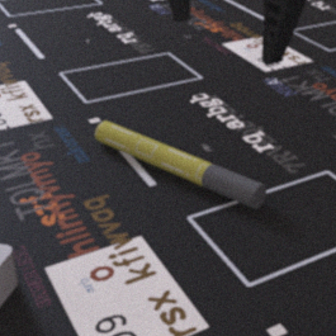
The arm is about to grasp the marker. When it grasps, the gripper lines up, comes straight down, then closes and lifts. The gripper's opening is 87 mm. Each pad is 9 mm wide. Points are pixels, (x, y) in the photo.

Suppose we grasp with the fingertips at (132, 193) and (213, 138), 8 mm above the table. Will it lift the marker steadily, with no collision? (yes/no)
yes
